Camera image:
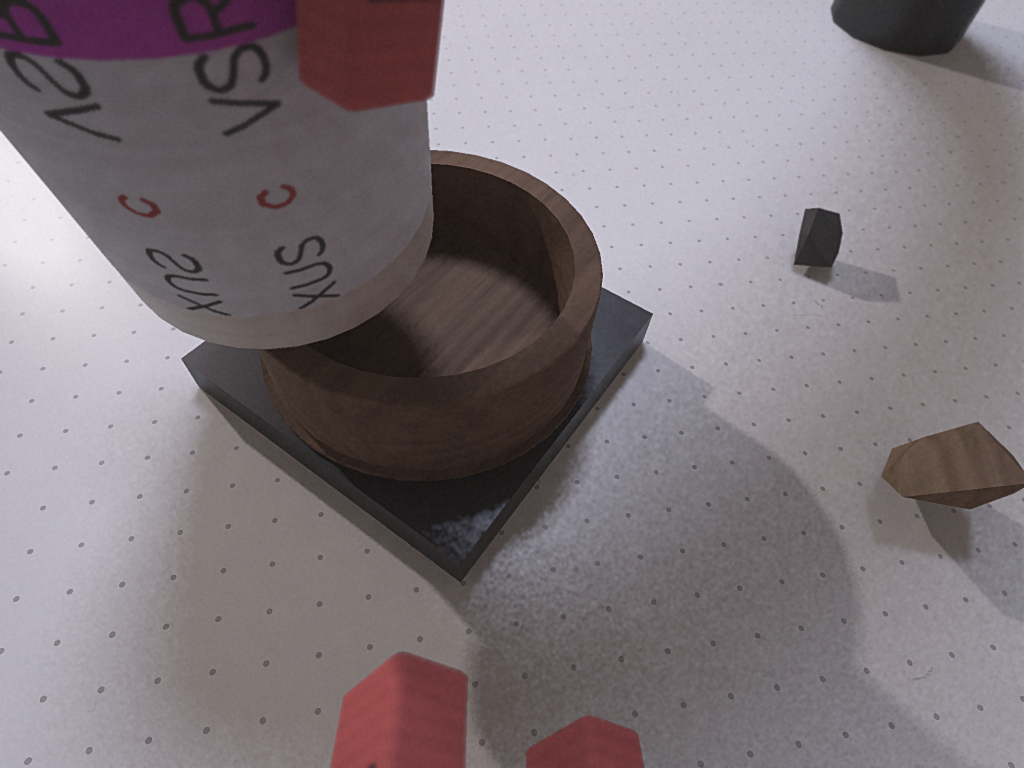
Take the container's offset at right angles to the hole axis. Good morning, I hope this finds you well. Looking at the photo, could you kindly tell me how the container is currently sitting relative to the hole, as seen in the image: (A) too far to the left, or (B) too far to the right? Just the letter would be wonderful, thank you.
A

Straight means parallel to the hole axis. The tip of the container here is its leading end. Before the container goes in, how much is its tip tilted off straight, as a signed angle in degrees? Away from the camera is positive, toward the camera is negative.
+9°

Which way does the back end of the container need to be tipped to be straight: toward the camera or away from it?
The back end needs to be tipped away from the camera.

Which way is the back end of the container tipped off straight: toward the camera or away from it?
The back end is tipped toward the camera.
